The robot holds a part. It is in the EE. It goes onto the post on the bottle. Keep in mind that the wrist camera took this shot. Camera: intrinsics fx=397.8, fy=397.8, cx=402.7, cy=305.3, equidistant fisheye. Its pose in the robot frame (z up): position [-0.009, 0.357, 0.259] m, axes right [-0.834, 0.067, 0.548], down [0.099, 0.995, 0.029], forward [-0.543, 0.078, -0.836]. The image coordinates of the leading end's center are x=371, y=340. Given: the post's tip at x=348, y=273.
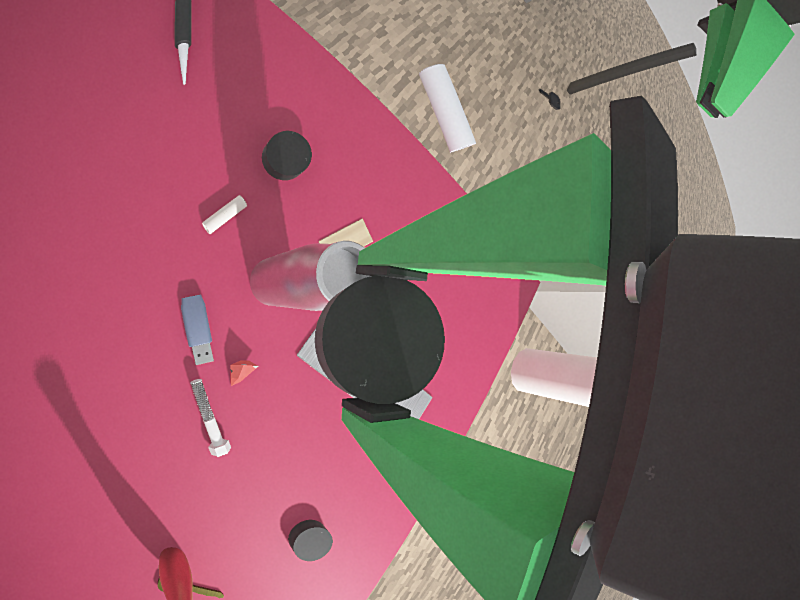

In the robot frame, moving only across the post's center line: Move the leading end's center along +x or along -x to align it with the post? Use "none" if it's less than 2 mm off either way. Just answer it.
-x
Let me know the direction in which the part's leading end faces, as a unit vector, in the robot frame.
[-0.19, 0.15, -0.97]
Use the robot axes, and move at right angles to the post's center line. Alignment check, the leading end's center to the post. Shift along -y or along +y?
-y
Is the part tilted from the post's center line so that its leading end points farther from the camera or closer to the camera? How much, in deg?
12 deg farther
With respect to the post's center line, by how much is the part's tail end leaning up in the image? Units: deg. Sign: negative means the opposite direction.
7
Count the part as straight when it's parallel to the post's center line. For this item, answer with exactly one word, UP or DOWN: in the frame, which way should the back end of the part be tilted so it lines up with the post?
DOWN
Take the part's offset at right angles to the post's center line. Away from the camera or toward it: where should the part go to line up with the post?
Away from it
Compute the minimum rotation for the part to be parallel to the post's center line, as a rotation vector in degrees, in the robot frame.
[-9, -11, 0]
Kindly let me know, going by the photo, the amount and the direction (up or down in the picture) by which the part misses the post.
Down, 21.2 mm
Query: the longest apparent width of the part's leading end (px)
115
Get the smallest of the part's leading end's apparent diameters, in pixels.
109
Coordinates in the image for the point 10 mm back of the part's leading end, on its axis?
x=383, y=339
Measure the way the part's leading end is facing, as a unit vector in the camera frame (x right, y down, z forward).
[-0.36, 0.11, 0.93]
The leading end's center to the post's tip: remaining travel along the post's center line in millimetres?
45.4 mm
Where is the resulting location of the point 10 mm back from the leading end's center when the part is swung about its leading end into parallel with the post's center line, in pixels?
x=390, y=344
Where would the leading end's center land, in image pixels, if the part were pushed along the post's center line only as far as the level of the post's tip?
x=314, y=327
